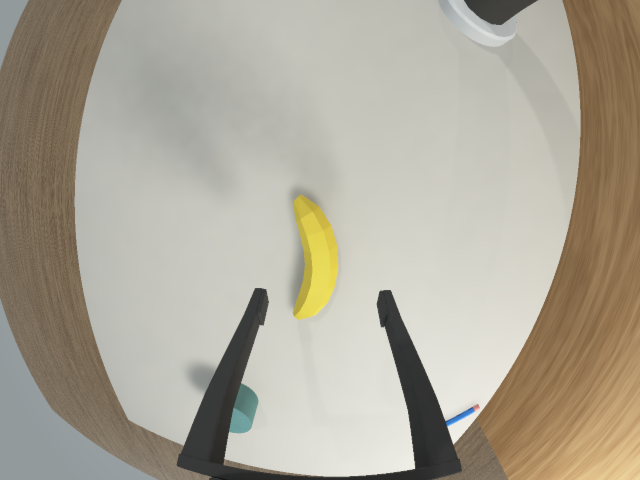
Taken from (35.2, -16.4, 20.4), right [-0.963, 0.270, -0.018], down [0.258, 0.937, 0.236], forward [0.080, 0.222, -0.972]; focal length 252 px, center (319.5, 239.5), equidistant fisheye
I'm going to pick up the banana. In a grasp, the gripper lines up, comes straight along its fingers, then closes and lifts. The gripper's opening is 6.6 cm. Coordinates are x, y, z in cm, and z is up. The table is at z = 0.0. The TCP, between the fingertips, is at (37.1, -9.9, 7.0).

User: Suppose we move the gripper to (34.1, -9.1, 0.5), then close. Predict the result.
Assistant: A finger hits the banana on the way in.

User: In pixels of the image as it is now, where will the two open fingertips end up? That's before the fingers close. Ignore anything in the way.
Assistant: (321, 261) and (398, 262)

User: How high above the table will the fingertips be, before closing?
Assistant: 0.5 cm

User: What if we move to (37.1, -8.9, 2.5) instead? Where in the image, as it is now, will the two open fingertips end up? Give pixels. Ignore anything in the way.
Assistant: (283, 280) and (368, 282)

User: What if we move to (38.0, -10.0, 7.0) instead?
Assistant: (254, 297) and (363, 300)
